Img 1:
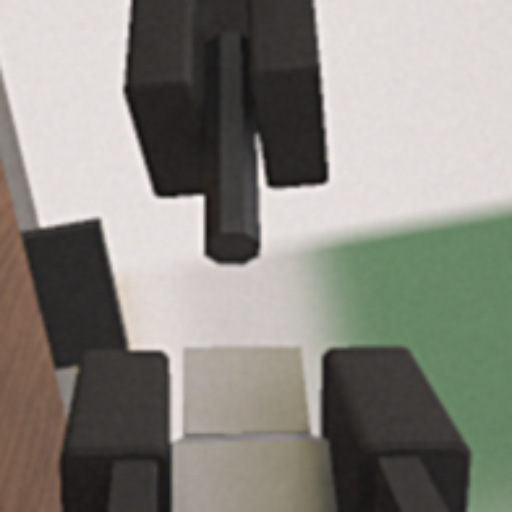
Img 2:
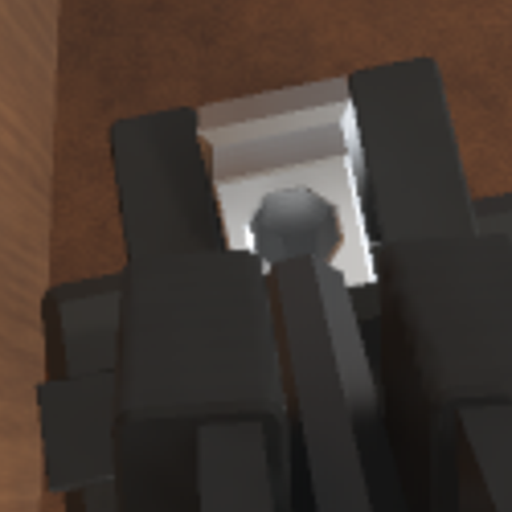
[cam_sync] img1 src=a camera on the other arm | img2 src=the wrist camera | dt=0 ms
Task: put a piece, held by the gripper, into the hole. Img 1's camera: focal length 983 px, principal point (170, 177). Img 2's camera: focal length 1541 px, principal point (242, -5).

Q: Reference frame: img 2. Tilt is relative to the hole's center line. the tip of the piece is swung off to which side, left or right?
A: left
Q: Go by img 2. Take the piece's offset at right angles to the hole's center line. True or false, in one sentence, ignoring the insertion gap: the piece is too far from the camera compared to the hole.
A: False, it is not too far from the camera.
